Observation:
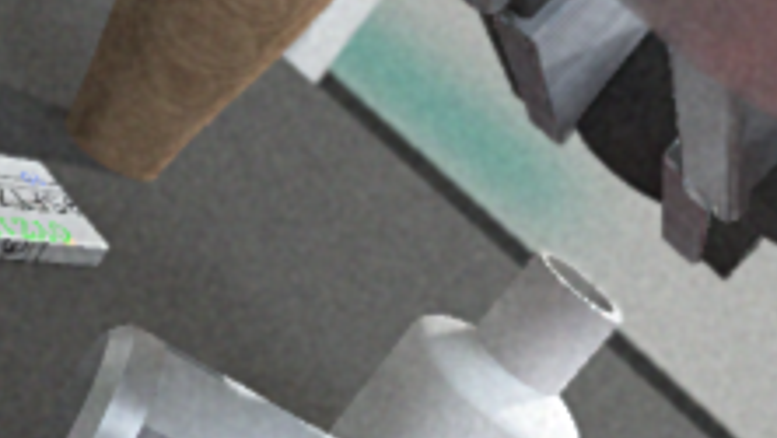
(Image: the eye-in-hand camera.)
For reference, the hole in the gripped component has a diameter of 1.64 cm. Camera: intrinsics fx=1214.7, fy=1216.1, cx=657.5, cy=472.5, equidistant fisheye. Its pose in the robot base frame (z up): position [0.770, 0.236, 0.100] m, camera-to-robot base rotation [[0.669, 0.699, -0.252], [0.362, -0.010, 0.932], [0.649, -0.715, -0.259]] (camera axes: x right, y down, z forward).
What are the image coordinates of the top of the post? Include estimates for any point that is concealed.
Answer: (581, 284)
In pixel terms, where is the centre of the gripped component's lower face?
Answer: (630, 163)
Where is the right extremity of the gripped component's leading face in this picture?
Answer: (683, 206)
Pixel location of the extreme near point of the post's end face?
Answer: (574, 293)
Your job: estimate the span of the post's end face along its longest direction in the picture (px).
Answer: 108 px
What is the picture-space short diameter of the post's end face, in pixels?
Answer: 20 px
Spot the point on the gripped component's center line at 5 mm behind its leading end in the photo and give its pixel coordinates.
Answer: (651, 136)
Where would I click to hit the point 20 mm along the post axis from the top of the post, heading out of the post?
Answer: (671, 179)
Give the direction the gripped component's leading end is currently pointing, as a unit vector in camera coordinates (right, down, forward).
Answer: [-0.61, 0.66, 0.44]
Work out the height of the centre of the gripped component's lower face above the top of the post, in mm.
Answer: 18.0 mm
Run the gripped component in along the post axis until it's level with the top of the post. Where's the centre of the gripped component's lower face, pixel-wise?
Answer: (548, 259)
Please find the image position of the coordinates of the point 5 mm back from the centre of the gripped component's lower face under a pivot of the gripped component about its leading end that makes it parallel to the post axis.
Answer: (653, 136)
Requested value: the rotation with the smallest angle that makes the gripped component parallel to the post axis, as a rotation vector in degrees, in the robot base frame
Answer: [-11, -3, 0]
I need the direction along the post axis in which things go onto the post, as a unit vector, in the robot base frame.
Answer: [0.00, 0.00, -1.00]
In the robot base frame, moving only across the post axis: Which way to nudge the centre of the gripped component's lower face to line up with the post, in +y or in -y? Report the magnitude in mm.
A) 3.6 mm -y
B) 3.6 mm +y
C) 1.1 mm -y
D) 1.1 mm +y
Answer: B
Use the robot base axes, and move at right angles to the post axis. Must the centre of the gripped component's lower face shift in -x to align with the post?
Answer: no
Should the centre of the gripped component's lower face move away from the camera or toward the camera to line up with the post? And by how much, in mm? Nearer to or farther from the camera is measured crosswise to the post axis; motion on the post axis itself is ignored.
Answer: Unclear from this view: probably between 3.0 mm toward and 9.0 mm away. A closer look or another angle would help.
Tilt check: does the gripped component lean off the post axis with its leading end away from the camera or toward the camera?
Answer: away
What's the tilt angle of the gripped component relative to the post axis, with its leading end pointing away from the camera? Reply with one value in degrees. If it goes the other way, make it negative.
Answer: 11
